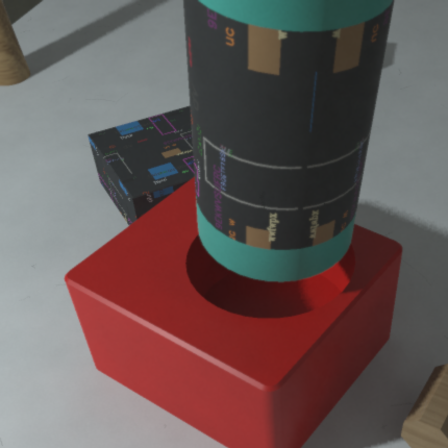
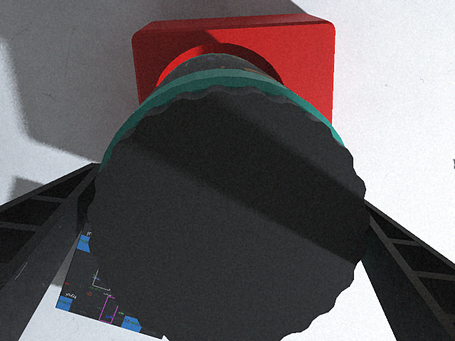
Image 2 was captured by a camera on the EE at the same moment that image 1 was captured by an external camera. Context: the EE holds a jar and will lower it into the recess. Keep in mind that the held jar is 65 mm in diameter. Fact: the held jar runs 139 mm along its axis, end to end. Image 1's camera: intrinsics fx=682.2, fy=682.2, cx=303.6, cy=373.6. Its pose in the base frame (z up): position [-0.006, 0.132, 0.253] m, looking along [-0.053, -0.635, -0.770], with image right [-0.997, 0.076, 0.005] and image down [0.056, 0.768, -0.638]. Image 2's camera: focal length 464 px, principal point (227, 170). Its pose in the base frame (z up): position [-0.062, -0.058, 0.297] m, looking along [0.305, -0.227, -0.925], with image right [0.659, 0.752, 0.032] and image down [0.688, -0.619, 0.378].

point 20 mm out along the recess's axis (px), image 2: (220, 124)
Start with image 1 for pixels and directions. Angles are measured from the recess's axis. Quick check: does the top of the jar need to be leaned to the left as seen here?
Yes.
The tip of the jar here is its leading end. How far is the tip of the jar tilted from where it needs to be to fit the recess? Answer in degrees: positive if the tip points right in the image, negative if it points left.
-4°
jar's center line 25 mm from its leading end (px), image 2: (217, 128)
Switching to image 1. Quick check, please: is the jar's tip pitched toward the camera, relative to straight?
No
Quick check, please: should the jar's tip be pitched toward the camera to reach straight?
Yes
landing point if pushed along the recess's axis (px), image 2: (216, 110)
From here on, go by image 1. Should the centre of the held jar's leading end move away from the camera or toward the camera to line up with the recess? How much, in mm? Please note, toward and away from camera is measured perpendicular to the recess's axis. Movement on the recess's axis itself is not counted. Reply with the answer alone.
0 mm
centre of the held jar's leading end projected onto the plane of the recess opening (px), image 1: (276, 256)
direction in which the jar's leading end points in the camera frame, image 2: [-0.04, -0.29, 0.96]
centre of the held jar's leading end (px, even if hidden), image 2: (216, 118)
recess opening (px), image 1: (270, 257)
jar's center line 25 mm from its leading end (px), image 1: (278, 180)
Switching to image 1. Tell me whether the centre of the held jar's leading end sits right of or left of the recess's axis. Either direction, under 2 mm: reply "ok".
right
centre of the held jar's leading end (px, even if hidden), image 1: (275, 228)
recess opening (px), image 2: (220, 113)
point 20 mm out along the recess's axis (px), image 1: (269, 221)
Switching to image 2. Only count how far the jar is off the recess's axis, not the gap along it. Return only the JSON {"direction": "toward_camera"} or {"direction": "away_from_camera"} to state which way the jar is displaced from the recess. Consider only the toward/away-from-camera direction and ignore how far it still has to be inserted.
{"direction": "toward_camera"}
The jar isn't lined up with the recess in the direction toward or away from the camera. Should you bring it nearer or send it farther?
Farther
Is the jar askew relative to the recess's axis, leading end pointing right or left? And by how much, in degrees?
1° left
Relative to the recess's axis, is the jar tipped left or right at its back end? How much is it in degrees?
1° right
